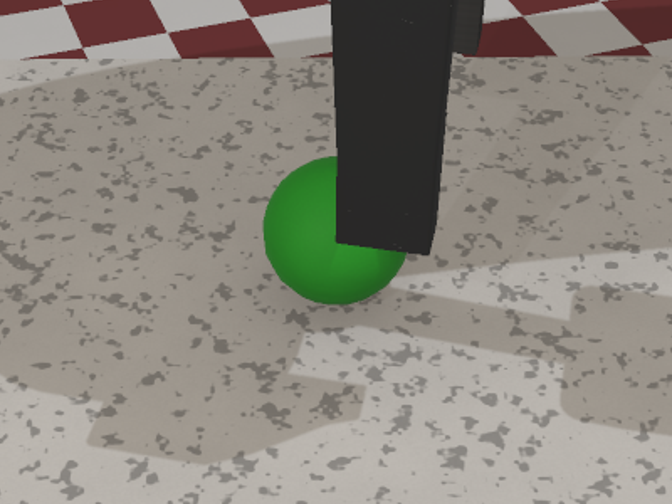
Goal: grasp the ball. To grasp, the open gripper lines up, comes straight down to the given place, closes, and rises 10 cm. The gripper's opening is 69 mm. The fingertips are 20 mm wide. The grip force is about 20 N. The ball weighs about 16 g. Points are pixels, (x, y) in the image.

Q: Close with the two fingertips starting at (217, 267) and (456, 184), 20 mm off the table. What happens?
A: It's held firmly, and lifts cleanly.
